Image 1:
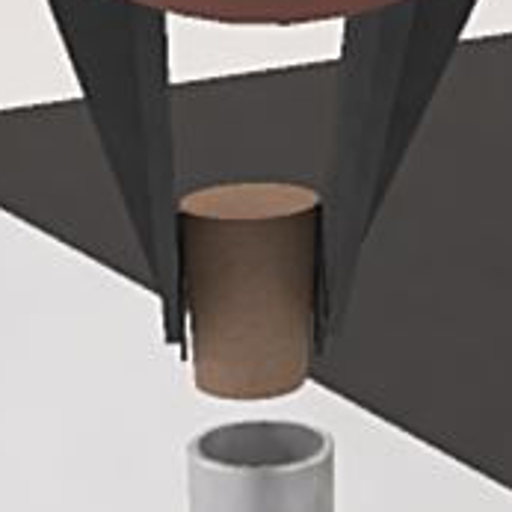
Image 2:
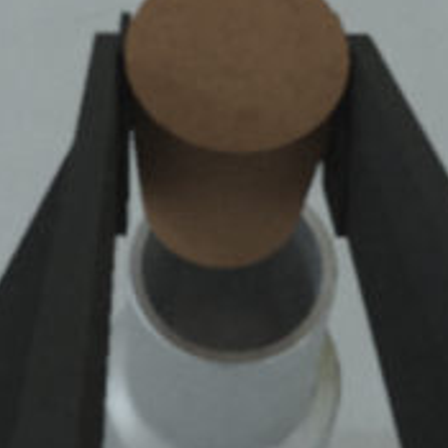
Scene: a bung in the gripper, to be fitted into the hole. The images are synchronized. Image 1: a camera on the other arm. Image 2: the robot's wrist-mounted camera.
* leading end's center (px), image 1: (250, 381)
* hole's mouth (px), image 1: (260, 443)
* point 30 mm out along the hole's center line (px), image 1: (258, 259)
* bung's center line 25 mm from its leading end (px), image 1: (249, 227)
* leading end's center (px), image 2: (222, 191)
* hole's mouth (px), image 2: (232, 265)
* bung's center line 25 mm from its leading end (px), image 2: (234, 75)
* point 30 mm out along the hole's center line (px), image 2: (245, 134)
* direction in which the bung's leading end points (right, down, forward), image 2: [-0.03, 0.56, 0.83]
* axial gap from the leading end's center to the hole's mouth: 9 mm
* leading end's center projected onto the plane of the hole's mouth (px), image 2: (219, 227)
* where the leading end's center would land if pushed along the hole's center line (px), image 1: (250, 433)
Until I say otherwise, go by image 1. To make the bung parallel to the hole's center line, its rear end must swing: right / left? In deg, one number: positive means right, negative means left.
-1
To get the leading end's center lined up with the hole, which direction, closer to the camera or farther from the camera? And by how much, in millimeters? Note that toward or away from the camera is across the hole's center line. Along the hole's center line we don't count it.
closer, 5 mm
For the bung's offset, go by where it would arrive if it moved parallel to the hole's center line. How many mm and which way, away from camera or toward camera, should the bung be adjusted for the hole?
5 mm toward the camera.
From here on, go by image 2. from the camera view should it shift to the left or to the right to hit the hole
to the right
